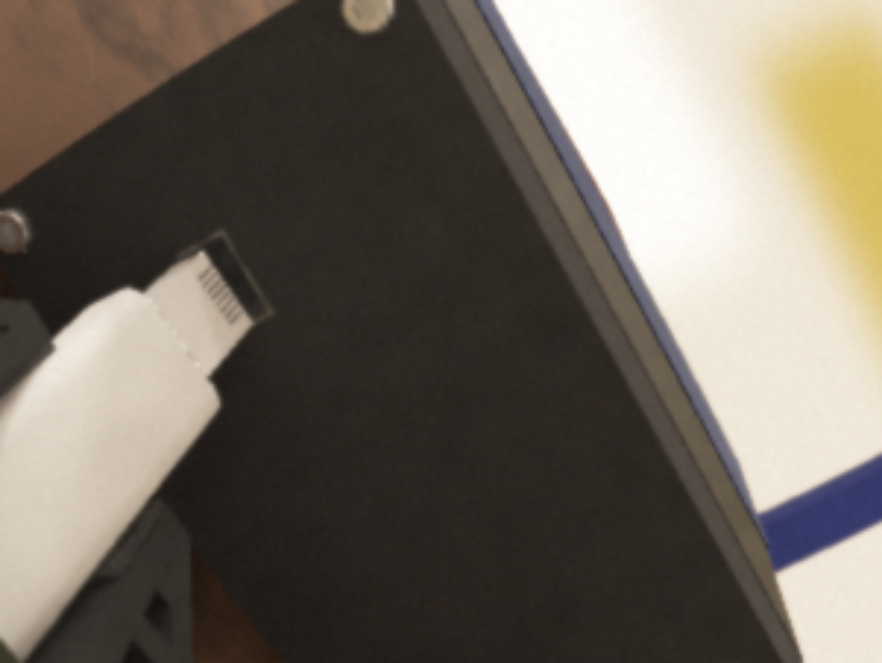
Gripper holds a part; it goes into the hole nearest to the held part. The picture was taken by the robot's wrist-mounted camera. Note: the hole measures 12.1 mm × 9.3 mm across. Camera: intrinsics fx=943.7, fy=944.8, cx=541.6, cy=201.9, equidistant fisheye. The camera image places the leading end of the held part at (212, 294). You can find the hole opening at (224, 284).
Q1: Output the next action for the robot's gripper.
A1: Tilt the part's rear end 13 deg to the right and 12 deg toward the top of the picture, pivoting on its leading end. Shift the part 0.7 mm to the right. Then guide it straight in.
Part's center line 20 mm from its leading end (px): (129, 382)
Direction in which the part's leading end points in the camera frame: [0.24, -0.44, 0.86]
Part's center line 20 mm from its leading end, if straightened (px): (155, 354)
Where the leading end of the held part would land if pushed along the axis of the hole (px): (220, 286)
